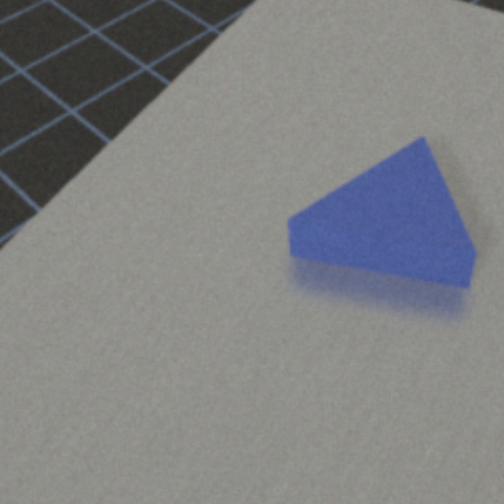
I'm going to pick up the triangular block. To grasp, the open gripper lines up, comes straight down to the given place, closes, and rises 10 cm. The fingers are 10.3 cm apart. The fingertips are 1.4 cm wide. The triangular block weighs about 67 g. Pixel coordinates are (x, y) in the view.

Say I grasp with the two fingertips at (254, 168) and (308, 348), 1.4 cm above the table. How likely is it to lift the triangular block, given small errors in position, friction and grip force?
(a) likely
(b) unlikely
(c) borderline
c
